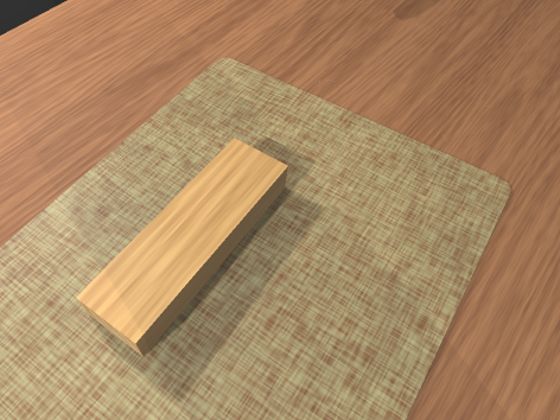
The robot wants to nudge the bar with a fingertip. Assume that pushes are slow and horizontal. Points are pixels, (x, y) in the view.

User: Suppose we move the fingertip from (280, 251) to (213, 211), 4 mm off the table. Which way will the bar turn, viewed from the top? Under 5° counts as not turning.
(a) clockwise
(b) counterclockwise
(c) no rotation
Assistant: b
